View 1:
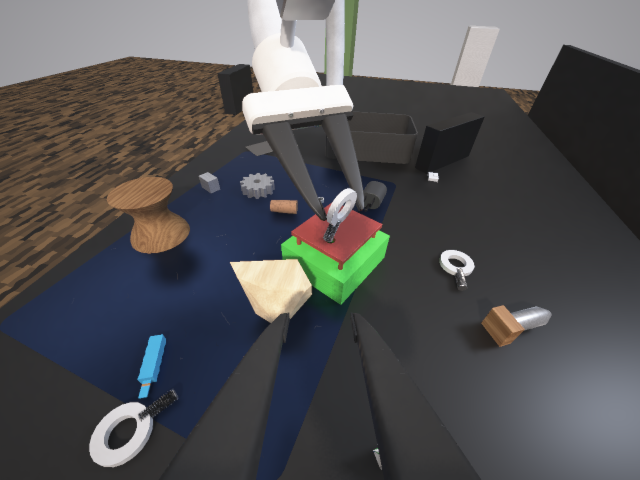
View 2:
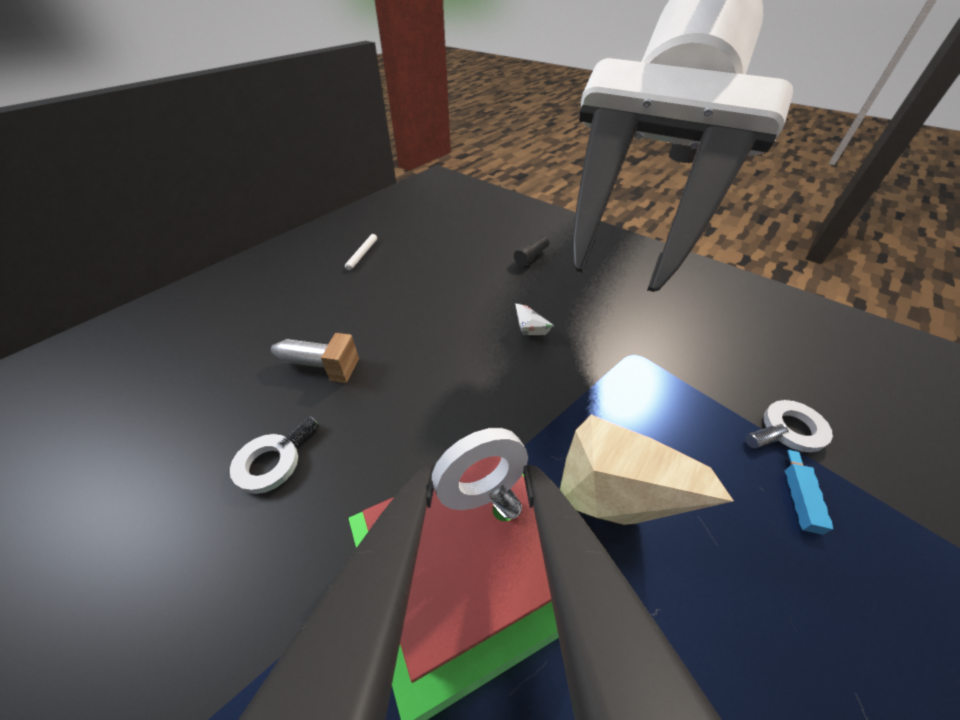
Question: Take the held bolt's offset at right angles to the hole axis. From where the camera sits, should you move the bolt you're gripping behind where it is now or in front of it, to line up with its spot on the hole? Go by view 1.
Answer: Behind
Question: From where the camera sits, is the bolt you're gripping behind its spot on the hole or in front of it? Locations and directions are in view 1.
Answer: In front
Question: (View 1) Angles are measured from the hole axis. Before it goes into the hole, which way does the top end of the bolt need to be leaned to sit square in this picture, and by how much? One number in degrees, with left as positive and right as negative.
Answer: 18.5°
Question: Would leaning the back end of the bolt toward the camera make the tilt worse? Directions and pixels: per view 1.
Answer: No
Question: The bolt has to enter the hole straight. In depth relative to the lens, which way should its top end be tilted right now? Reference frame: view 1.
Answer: Toward the lens
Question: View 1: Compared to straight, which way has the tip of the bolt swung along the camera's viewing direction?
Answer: Toward the camera
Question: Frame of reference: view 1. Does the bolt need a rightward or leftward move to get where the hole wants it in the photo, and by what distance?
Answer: Rightward, 3.1 mm
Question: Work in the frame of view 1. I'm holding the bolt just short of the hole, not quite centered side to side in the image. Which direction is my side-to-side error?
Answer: Leftward.
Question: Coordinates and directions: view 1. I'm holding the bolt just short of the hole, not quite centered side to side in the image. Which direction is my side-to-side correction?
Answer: Rightward.
